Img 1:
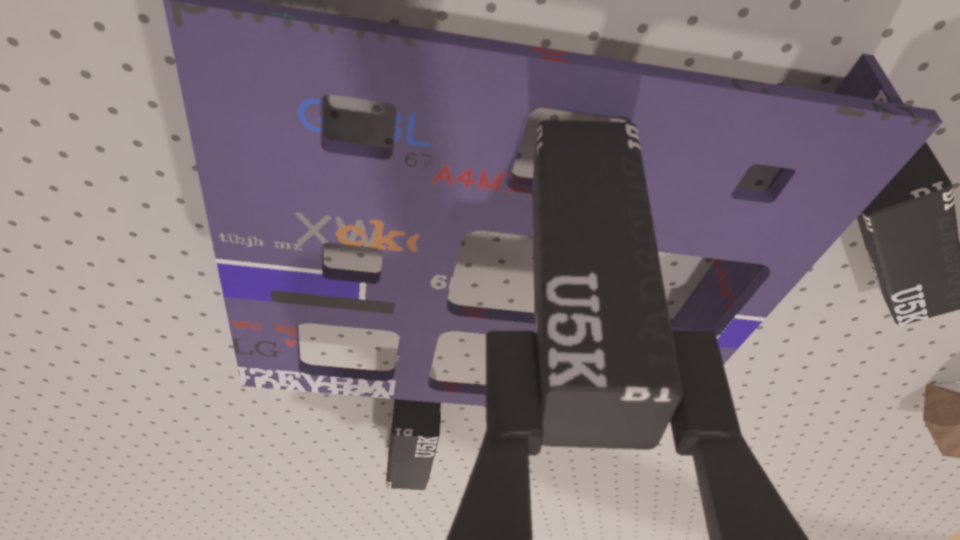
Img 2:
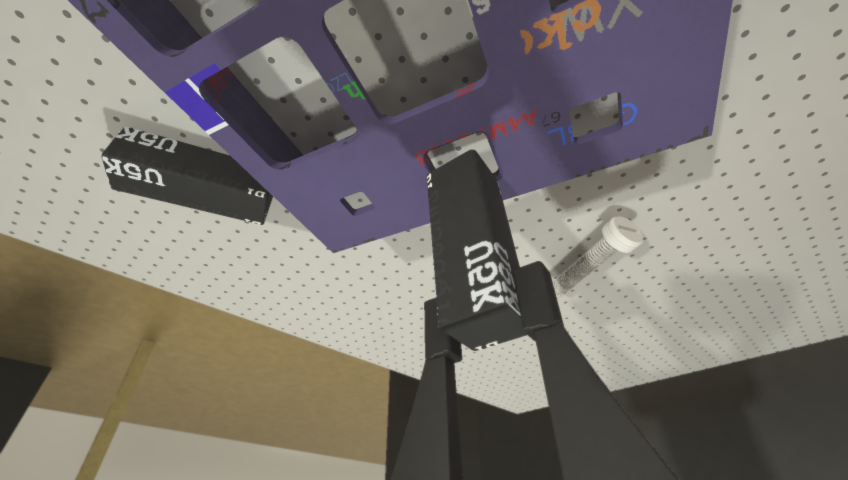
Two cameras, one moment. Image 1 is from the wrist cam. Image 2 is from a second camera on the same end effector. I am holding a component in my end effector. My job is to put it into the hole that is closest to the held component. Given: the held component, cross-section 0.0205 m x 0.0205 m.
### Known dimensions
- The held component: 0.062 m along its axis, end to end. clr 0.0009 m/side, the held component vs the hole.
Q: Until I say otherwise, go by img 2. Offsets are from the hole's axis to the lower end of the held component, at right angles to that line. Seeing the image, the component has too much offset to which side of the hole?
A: The left
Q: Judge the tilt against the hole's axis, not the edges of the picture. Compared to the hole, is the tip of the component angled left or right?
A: Left.
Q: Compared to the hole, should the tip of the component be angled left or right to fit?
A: Right.
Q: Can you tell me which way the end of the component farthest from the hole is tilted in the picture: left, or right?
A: Right
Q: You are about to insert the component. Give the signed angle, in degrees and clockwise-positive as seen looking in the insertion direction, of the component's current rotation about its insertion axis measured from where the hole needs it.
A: -10°
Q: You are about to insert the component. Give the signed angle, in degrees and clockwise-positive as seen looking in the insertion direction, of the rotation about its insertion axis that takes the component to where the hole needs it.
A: +10°
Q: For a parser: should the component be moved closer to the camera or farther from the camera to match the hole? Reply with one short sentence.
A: It should be moved closer to the camera.
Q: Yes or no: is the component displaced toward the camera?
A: No
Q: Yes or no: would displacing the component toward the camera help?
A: Yes
